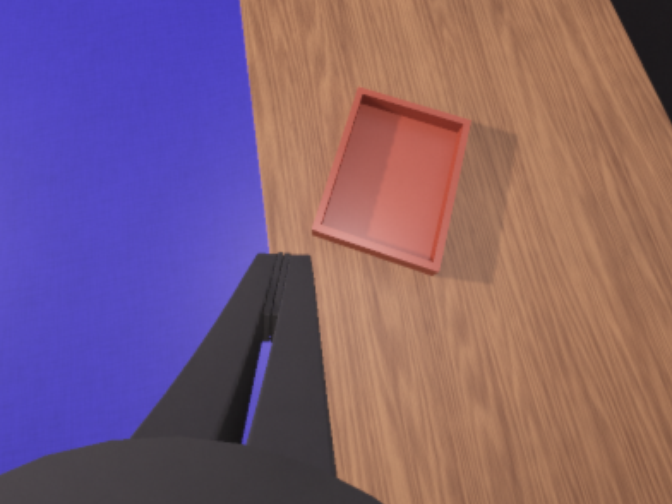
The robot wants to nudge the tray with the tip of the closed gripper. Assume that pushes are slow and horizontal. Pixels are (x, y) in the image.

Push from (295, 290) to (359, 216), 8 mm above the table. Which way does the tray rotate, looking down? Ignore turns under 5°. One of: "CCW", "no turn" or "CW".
no turn
